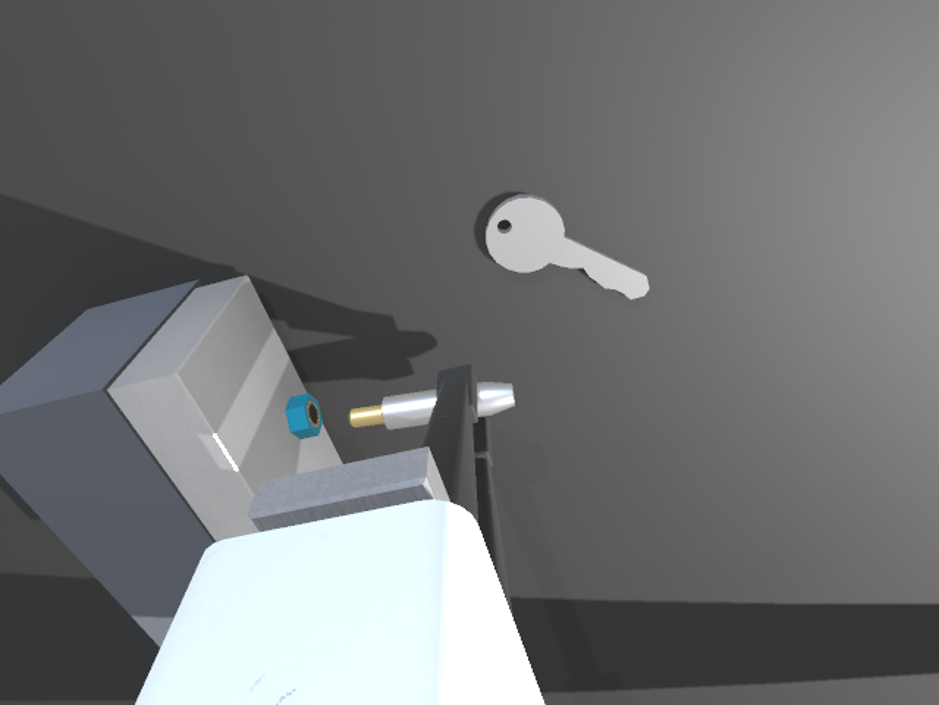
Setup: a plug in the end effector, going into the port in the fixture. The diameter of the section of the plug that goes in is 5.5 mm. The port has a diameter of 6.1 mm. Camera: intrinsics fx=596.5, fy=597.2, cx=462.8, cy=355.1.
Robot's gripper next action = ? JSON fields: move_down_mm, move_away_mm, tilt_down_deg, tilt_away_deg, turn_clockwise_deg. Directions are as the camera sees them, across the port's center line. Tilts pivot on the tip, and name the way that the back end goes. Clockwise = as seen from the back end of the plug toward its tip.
{"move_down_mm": -3.7, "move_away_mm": 1.6, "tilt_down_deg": -4, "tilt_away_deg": -1, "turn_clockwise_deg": 0}
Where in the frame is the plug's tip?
(350, 418)
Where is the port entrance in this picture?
(313, 414)
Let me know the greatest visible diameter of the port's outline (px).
20 px
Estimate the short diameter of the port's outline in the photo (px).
8 px
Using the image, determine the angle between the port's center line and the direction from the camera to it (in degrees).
67°
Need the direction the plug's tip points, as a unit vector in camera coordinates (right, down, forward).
[-0.98, 0.15, 0.12]
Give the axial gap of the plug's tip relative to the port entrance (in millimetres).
11.6 mm
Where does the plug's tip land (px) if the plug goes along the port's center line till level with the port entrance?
(314, 426)
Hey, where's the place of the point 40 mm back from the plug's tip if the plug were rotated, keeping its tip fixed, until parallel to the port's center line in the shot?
(483, 389)
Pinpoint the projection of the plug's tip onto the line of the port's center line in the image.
(350, 406)
